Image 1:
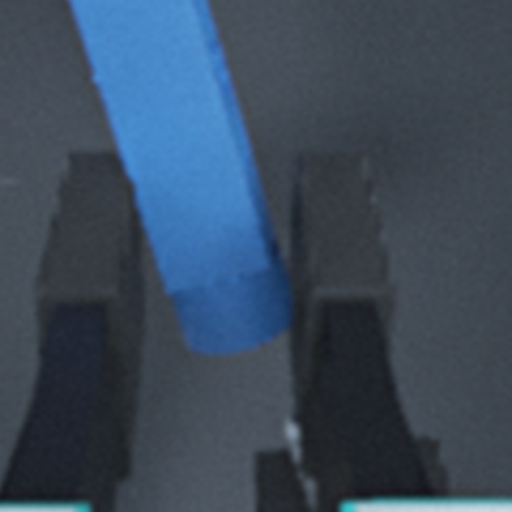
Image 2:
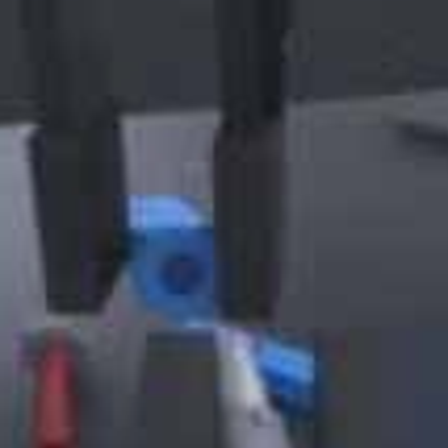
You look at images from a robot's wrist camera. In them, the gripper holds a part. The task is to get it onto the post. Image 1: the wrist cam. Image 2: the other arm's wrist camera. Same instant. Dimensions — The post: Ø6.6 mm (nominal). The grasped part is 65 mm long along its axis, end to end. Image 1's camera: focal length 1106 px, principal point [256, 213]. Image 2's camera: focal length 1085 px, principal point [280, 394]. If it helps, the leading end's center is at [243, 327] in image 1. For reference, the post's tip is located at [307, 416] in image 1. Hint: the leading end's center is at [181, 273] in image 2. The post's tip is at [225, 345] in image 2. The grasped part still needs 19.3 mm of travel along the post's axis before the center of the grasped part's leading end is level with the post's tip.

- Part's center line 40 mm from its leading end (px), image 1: [145, 12]
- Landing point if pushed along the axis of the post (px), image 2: [196, 332]
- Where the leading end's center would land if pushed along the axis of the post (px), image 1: [279, 436]
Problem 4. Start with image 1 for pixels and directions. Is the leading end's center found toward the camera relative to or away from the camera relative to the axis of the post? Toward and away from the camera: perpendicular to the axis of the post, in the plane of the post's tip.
Toward
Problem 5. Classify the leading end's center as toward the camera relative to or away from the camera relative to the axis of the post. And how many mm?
Toward, 2 mm
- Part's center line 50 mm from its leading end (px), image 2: [153, 236]
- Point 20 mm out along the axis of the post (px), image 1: [272, 303]
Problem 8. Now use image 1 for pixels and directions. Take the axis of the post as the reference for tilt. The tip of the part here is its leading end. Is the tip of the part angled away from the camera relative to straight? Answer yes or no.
no
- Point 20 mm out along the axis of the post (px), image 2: [207, 283]
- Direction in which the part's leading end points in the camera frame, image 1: [0.27, 0.92, 0.28]
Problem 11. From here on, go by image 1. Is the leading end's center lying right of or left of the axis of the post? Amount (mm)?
Left, 4 mm
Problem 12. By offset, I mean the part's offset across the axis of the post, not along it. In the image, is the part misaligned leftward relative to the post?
Yes
